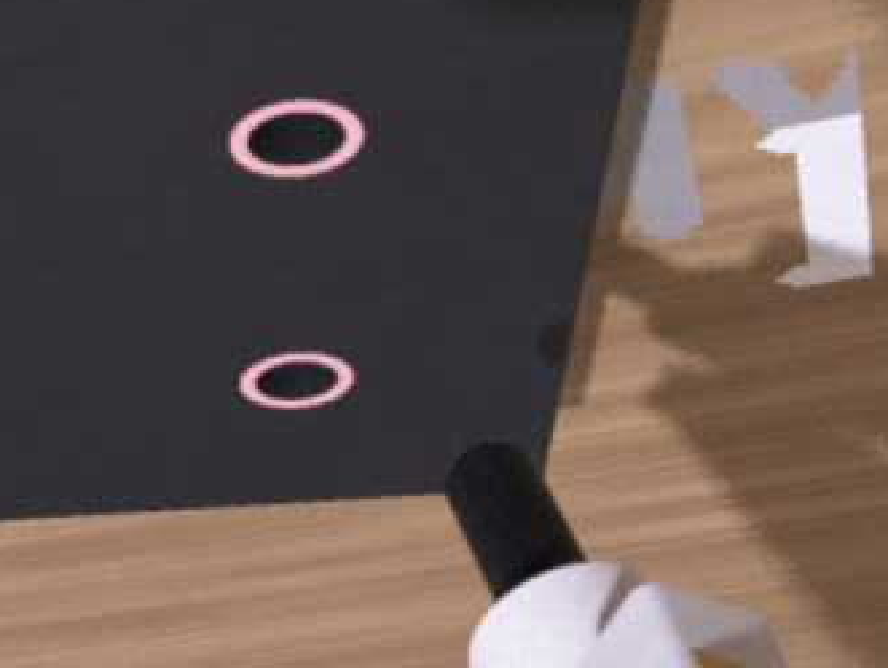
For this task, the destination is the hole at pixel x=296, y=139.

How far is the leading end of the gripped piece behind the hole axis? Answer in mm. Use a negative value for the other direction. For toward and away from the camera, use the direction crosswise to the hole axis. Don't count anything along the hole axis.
11
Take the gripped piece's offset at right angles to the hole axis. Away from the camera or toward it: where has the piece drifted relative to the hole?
Away from it
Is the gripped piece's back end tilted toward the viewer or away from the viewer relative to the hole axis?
Toward
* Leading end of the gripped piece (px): (483, 466)
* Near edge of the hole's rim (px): (290, 111)
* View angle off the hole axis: 57°
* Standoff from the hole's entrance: 16 mm
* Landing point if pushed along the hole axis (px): (431, 215)
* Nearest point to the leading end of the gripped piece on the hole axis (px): (336, 396)
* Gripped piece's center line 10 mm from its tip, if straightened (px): (521, 649)
